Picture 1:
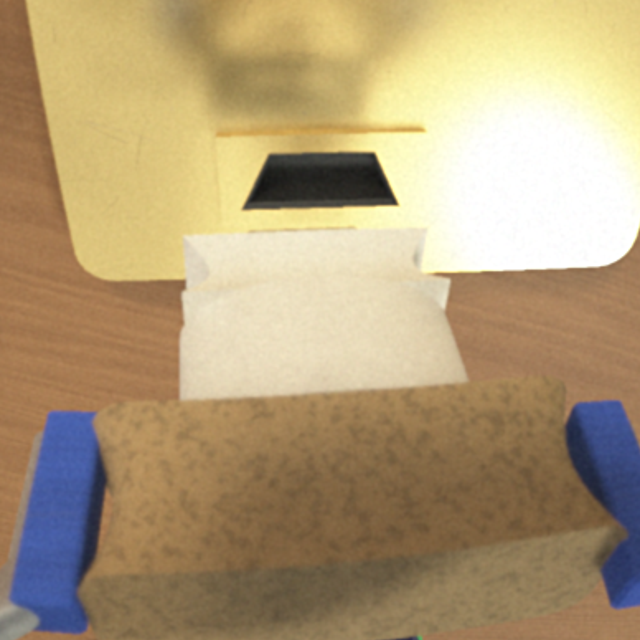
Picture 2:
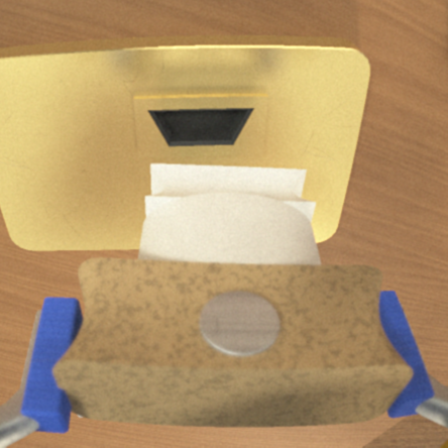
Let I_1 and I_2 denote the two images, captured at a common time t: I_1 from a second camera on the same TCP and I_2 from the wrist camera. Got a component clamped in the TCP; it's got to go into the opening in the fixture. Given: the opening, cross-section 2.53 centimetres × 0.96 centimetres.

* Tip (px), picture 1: (301, 250)
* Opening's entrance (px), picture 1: (321, 180)
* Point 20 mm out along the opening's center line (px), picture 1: (331, 253)
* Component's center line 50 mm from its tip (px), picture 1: (353, 554)
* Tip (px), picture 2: (225, 180)
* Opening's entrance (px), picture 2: (201, 127)
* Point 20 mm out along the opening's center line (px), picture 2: (205, 169)
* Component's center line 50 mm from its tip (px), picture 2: (233, 368)
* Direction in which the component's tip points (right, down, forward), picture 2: [0.04, -0.61, 0.79]
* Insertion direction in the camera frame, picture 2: [-0.02, -0.61, 0.79]
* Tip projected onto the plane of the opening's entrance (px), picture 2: (218, 133)
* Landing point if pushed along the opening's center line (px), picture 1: (294, 171)
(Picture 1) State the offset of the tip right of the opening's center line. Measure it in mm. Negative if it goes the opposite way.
-4
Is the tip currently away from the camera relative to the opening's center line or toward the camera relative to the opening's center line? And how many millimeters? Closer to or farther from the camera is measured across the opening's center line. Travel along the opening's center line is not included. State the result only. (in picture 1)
Toward, 3 mm
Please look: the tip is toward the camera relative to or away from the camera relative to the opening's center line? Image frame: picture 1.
Toward
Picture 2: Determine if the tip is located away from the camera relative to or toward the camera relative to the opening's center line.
Away
